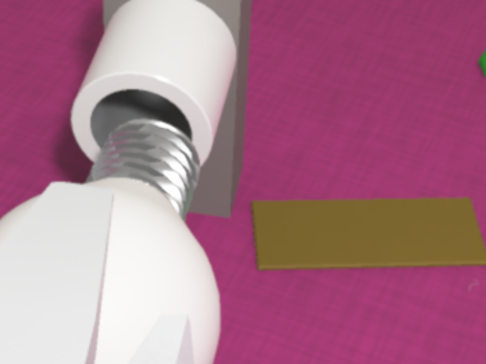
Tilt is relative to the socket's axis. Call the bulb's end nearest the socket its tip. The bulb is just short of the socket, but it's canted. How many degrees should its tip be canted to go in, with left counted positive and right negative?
+1.9°
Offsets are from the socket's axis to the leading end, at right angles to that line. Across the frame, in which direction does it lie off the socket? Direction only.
right
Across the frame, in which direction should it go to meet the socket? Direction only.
left
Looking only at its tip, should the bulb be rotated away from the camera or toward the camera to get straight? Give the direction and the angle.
Toward the camera, 4.2°
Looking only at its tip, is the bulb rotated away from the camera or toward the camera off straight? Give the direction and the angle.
Away from the camera, 4.2°
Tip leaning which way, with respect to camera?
Away from the camera.
